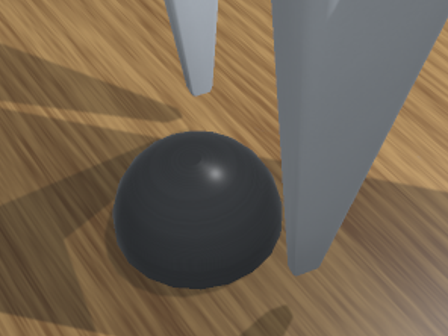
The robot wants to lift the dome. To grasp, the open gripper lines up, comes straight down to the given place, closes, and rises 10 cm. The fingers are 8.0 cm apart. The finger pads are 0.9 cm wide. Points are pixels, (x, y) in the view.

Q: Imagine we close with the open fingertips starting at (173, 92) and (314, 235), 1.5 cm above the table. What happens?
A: It slips out as the fingers close.
